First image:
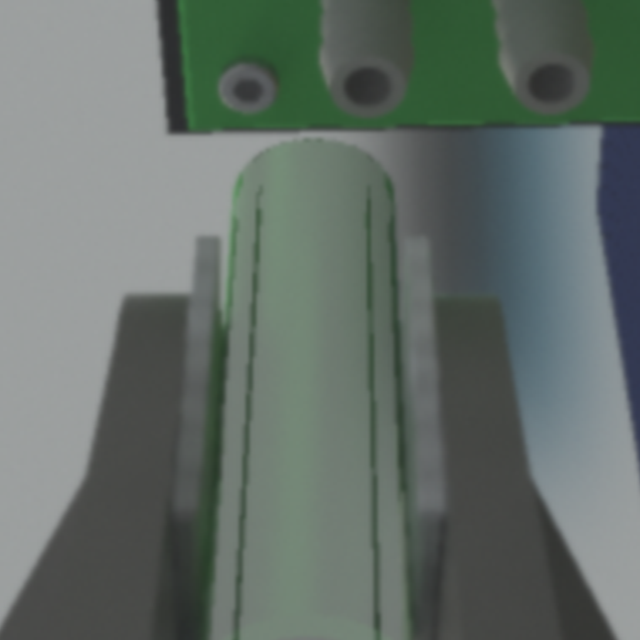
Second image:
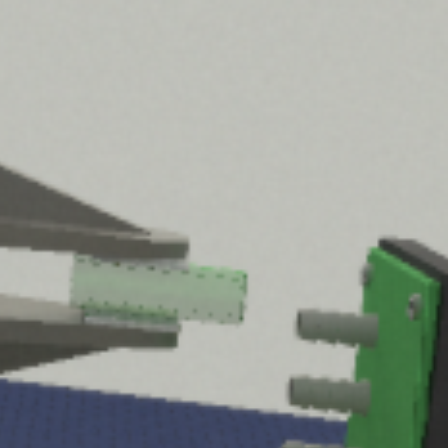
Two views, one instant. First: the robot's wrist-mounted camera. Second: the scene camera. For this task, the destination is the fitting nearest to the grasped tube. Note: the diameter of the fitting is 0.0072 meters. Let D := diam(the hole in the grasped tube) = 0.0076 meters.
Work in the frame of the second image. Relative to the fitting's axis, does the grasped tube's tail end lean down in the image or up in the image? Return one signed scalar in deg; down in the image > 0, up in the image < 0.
0
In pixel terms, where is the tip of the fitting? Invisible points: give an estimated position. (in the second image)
(298, 323)
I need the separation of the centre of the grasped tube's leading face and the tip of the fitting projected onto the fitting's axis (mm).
11.7 mm
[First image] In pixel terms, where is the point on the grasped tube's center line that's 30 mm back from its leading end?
(307, 597)
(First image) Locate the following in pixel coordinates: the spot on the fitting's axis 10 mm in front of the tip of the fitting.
(368, 176)
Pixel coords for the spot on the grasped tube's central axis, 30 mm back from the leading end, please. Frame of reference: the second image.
(95, 281)
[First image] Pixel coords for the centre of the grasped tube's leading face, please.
(313, 197)
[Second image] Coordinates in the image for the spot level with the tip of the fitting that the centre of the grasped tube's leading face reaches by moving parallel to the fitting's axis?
(300, 304)
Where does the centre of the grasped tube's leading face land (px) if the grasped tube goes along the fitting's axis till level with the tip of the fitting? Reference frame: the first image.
(317, 91)
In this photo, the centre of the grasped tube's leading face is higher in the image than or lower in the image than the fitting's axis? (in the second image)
higher
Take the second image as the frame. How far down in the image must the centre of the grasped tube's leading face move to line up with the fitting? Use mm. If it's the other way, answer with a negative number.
3.7
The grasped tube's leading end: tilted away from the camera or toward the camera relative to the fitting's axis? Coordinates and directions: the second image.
toward
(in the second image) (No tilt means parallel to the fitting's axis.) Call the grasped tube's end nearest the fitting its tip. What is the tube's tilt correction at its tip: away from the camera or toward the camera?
The tip needs 3° away from the camera.
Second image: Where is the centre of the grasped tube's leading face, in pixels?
(243, 298)
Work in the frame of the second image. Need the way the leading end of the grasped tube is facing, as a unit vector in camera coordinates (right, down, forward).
[0.99, 0.12, 0.05]
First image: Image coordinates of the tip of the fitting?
(367, 87)
